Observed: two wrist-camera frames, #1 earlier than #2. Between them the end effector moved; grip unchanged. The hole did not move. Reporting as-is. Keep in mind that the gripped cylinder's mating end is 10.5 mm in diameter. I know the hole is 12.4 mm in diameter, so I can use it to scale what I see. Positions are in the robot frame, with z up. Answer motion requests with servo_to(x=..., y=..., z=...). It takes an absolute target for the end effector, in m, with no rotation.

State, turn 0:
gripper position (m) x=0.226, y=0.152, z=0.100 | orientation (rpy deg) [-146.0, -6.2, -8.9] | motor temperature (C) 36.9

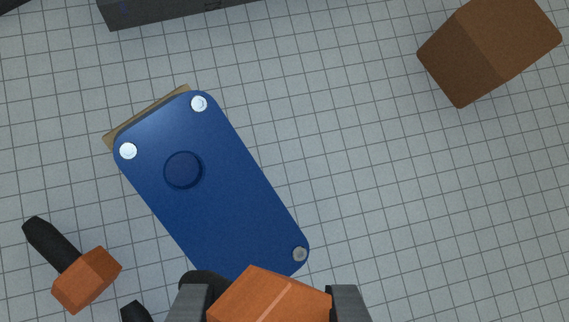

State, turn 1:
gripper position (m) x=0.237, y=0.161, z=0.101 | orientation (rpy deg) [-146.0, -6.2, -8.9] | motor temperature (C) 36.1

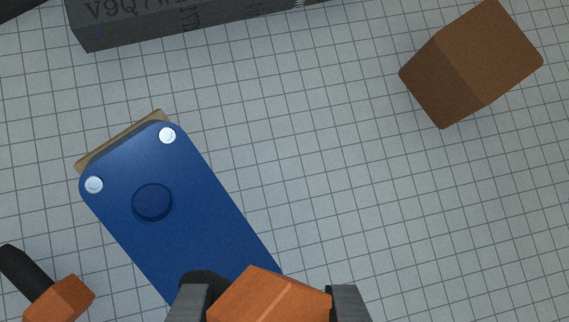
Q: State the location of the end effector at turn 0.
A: x=0.226, y=0.152, z=0.100
